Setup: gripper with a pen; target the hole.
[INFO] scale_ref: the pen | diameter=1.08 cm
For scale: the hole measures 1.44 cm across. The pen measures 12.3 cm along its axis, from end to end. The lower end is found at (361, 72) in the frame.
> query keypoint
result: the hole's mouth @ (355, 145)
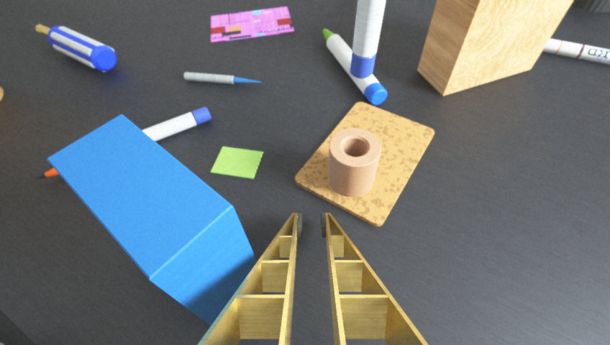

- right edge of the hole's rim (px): (367, 147)
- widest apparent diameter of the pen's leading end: 18 px
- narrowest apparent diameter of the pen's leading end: 11 px
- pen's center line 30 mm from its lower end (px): (370, 11)
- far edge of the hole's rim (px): (356, 136)
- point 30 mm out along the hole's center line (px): (360, 105)
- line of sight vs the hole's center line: 42°
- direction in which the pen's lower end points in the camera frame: [0.02, 0.58, 0.81]
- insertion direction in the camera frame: [0.04, 0.60, 0.80]
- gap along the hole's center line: 42.9 mm
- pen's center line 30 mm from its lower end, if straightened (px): (368, 10)
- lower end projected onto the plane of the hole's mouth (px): (353, 134)
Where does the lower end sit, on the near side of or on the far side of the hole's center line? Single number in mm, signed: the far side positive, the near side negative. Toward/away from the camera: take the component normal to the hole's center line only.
8.9
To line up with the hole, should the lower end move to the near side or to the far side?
near side
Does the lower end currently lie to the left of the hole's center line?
yes
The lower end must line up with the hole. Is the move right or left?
right
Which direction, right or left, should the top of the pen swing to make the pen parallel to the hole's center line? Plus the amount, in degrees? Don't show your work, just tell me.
left, 1°
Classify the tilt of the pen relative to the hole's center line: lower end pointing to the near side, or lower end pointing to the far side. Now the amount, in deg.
far side, 1°
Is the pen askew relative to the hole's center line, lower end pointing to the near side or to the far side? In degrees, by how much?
far side, 1°
